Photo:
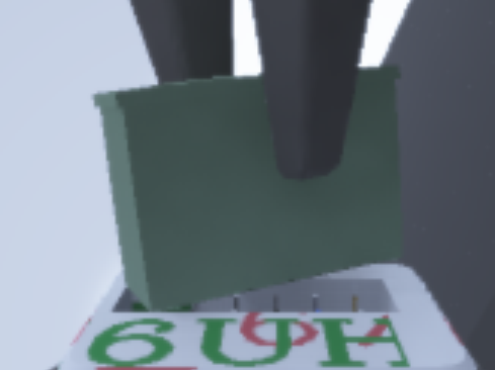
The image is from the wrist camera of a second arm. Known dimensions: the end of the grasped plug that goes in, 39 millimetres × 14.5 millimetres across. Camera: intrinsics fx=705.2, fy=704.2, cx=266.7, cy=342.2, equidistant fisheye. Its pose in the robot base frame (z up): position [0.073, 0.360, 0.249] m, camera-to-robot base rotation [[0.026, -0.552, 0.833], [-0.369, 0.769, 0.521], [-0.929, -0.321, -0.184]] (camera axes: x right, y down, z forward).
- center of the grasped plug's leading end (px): (265, 271)
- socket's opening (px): (255, 293)
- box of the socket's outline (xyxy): [110, 278, 399, 312]
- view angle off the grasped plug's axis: 73°
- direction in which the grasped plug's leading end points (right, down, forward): [0.09, 0.92, 0.38]
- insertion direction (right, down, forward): [0.00, 0.92, 0.39]
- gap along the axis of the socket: 2.7 mm
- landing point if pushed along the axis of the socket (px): (265, 289)

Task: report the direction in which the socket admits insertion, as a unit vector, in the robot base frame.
[-0.18, 0.91, -0.37]

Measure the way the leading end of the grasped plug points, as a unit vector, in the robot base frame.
[-0.19, 0.88, -0.45]

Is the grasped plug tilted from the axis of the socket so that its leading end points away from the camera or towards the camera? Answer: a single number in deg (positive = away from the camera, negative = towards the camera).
0

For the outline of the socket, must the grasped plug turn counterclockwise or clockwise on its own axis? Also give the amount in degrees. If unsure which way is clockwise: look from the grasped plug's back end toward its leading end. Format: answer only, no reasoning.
24° clockwise

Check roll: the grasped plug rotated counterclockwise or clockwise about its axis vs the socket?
counterclockwise

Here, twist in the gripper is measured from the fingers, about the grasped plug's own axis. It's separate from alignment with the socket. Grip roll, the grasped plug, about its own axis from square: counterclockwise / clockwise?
clockwise

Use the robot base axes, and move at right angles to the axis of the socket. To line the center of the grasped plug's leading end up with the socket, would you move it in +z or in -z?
+z

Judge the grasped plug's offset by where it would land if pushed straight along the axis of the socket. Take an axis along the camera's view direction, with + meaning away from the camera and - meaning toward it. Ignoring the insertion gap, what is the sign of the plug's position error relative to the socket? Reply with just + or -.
+

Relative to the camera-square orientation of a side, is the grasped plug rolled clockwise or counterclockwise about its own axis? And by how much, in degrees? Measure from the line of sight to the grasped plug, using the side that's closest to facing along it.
23° counterclockwise

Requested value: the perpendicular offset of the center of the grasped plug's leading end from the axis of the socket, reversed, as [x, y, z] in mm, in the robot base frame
[-2.2, 0.1, 1.4]

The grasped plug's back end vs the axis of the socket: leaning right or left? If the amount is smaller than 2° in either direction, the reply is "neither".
left

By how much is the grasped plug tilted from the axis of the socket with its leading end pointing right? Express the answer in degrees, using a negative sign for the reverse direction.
5
